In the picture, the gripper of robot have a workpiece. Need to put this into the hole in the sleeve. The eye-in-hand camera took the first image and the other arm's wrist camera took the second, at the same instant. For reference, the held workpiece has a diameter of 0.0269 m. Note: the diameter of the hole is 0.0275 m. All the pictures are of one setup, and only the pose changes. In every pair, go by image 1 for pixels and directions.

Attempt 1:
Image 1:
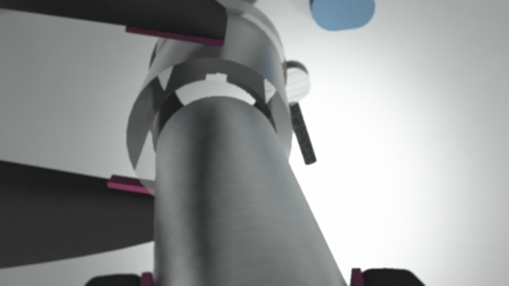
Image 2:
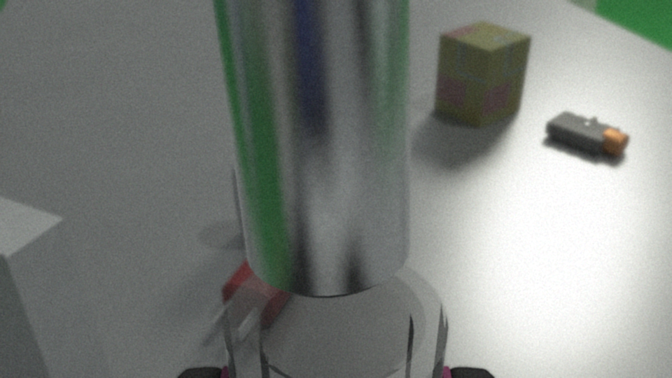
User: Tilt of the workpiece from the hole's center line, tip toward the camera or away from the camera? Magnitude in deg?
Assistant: Away, 3°
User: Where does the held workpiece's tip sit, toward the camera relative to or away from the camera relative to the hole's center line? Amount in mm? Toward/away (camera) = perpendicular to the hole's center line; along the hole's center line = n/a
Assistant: Toward, 1.0 mm
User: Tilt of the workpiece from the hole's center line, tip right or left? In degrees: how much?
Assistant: Left, 5°
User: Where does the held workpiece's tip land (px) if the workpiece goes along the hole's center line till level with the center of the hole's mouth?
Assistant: (219, 135)

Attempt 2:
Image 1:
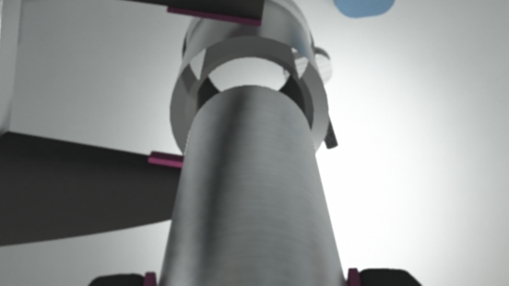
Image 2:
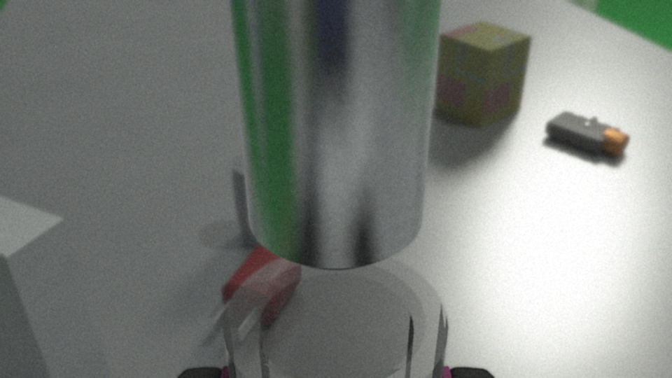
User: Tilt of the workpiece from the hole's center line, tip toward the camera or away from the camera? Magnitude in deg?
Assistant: 0°
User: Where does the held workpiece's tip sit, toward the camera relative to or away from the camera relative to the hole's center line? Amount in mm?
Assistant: 0.0 mm
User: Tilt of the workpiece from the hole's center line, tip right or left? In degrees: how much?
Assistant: 0°
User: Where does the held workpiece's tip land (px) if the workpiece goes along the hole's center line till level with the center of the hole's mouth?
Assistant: (249, 114)

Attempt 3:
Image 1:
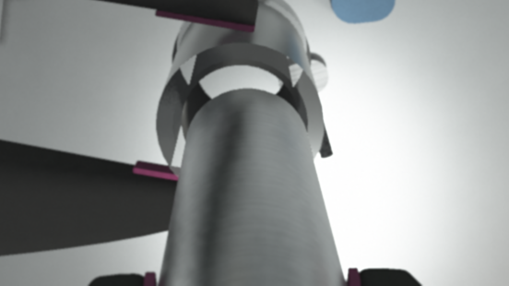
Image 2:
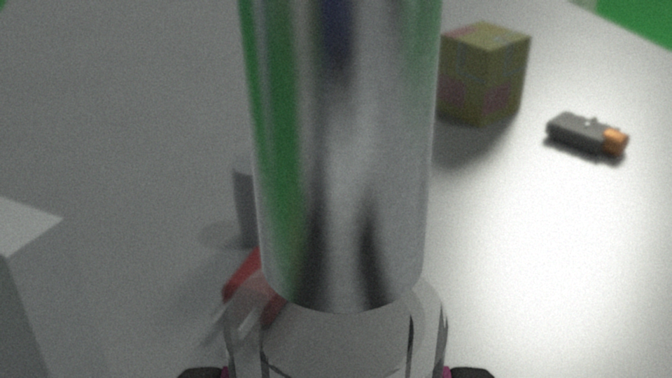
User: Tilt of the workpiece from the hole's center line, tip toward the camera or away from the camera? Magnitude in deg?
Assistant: Away, 1°
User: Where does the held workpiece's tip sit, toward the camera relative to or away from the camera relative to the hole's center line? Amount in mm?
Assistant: Away, 1.4 mm
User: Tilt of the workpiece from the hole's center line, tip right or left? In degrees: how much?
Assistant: Left, 1°
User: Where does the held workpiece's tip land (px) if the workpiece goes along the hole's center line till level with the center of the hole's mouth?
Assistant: (247, 130)

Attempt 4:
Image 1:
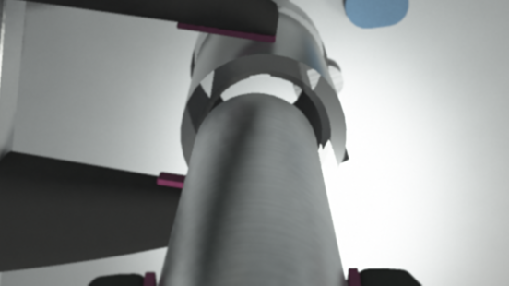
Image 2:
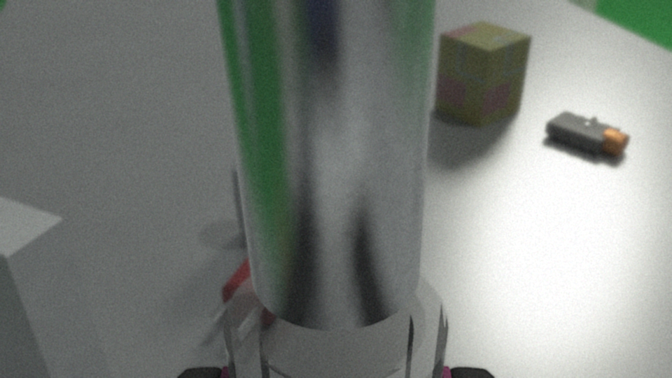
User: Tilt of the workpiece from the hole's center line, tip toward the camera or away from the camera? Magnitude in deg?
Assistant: Away, 2°
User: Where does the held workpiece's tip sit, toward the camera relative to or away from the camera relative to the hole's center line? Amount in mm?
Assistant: Toward, 0.3 mm
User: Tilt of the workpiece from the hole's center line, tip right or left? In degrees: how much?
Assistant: Right, 1°
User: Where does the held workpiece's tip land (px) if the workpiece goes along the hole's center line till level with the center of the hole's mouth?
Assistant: (255, 134)

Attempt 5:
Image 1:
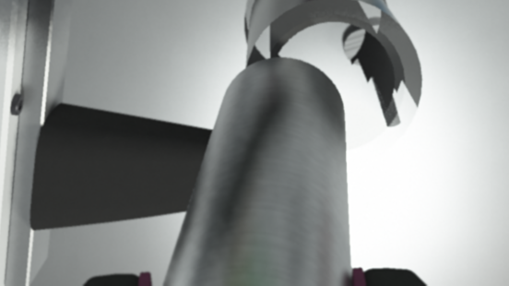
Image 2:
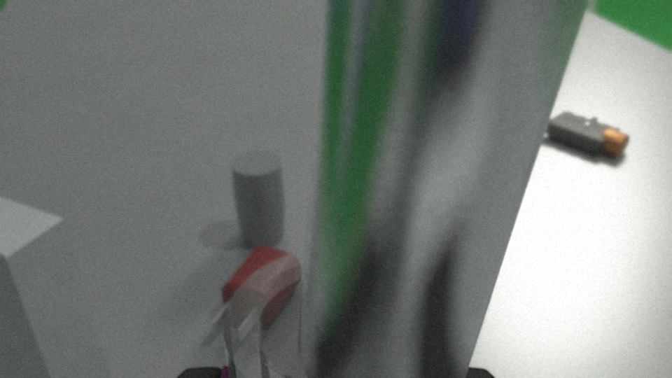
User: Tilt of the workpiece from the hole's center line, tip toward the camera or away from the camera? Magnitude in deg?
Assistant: Toward, 4°
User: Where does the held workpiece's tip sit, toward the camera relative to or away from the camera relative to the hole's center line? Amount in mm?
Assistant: Away, 3.8 mm
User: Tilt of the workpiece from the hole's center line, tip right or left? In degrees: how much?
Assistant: Right, 5°
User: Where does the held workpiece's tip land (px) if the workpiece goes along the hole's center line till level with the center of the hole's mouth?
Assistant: (283, 110)

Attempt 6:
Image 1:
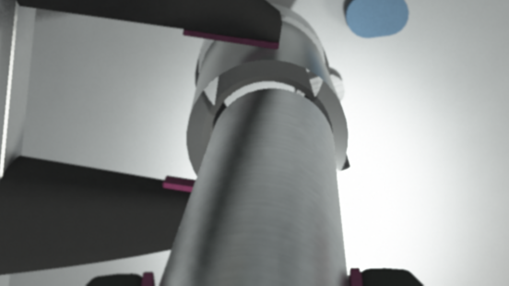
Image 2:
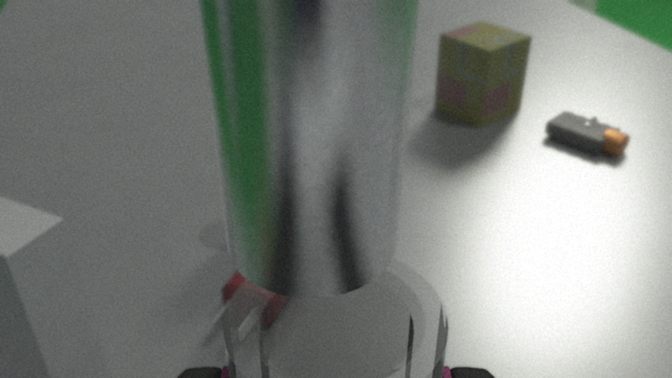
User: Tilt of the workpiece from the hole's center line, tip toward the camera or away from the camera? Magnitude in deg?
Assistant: 0°
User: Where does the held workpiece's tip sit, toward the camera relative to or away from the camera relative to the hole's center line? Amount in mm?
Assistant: Toward, 3.6 mm
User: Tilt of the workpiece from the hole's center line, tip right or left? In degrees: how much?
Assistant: Right, 4°
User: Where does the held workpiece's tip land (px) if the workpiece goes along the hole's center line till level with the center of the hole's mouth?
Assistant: (270, 124)
